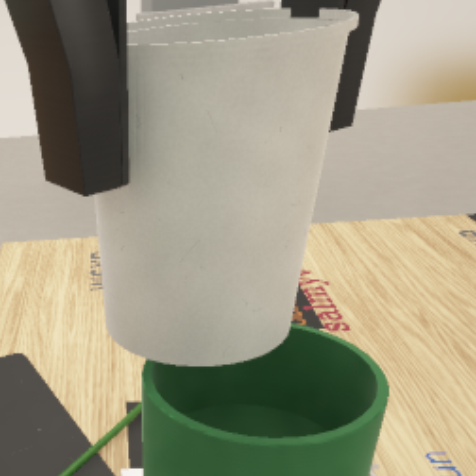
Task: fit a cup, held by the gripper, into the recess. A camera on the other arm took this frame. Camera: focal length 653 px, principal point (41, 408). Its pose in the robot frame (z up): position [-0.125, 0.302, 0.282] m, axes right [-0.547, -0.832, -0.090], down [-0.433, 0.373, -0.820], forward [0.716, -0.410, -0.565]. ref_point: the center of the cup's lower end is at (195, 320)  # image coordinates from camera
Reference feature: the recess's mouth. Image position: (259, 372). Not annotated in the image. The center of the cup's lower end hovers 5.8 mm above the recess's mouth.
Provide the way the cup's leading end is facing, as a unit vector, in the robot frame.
[0.00, 0.00, -1.00]
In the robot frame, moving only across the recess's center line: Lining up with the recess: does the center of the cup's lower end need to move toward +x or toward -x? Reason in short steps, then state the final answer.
Move to the right ≈ 18.6 mm, along [-0.75, -0.66, 0.00]
Move away from the viewer ≈ -18.0 mm, along [0.66, -0.75, 0.00]
x: 18.6 × -0.75 + -18.0 × 0.66 = -25.8 mm
Final answer: -x
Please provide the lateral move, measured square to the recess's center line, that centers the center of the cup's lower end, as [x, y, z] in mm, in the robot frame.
[-25.9, 1.2, 0.0]
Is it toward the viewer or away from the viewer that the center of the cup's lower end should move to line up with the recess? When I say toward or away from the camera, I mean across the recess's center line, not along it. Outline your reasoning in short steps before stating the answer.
Leading end at (195, 320), recess at (259, 372)
Gap along the axis ≈ 5.8 mm
Pushed straight in, it lands at (194, 337)
Its miss has a component of 31.9 px away from the viewer
Scale that way ≈ 1.77 px/mm
Offset = 31.9 / 1.77 = 18.0 mm
Final answer: toward
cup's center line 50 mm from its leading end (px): (204, 141)
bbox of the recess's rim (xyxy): [151, 323, 377, 437]
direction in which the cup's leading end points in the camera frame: [0.09, 0.82, 0.56]
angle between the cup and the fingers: 0°
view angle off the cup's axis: 63°
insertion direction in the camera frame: [0.09, 0.82, 0.56]
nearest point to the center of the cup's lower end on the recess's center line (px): (261, 354)
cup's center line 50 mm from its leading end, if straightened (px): (204, 141)
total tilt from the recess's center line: 0°
